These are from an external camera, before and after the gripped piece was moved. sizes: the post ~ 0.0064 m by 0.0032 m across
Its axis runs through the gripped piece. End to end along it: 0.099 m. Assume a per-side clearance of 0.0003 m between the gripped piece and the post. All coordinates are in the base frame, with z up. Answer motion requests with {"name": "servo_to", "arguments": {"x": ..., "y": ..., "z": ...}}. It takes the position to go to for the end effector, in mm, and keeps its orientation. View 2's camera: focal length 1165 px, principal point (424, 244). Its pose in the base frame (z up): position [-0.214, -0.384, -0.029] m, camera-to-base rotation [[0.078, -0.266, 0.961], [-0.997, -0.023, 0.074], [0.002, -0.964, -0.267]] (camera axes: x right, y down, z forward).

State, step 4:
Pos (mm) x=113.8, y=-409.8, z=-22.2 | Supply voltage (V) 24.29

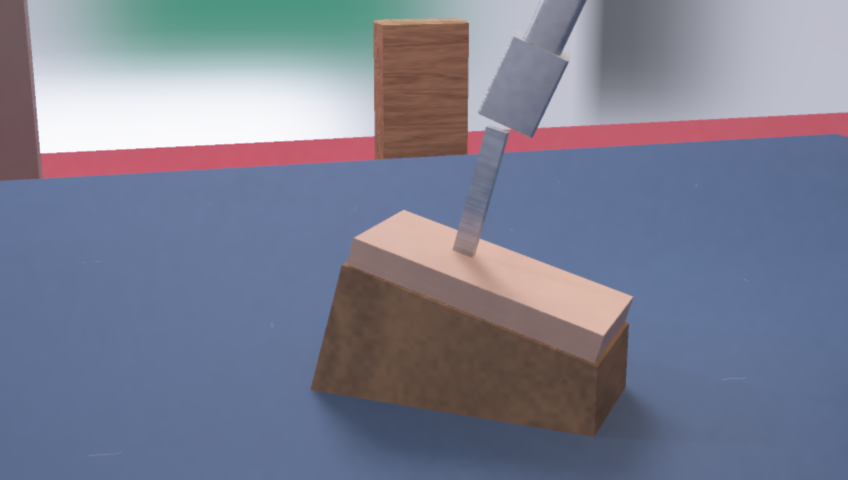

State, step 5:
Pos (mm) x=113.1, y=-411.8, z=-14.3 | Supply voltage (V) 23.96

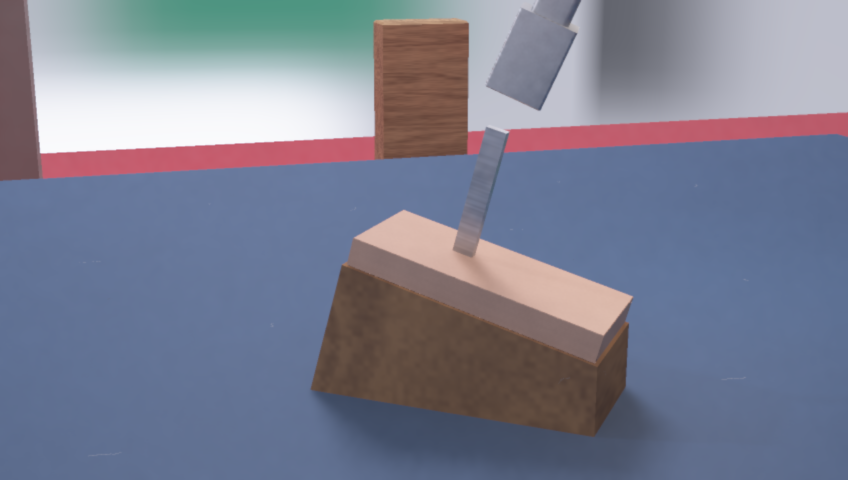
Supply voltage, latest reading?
23.96 V
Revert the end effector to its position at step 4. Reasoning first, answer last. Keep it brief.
Now at x=113.1, y=-411.8, z=-14.3
Move by x=0.7, y=2.0, z=-7.9
x: 113.1 + 0.7 = 113.8
y: -411.8 + 2.0 = -409.8
z: -14.3 - 7.9 = -22.2
So: {"name": "servo_to", "arguments": {"x": 113.8, "y": -409.8, "z": -22.2}}
